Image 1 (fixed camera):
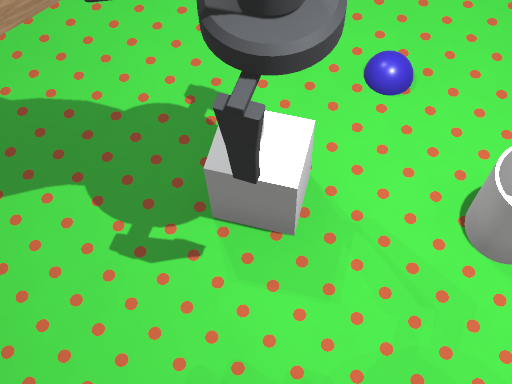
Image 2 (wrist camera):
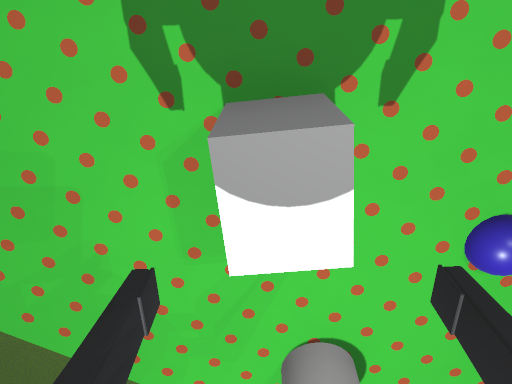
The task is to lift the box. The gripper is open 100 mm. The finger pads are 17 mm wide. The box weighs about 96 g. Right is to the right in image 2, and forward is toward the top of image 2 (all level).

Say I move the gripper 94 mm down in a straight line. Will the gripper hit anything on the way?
No
